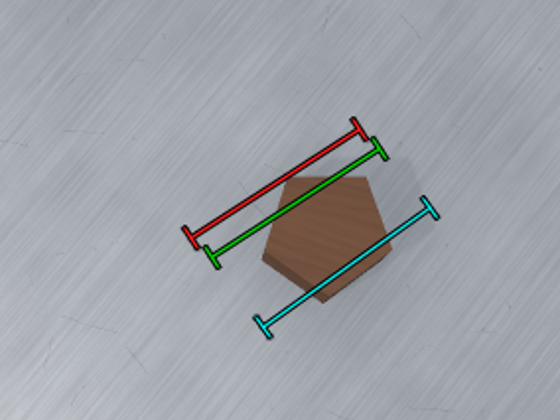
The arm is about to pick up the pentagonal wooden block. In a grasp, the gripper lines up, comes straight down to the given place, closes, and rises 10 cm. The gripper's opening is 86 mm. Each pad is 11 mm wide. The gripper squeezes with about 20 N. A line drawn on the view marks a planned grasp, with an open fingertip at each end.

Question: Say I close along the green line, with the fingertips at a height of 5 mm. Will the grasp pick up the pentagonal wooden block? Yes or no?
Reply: No
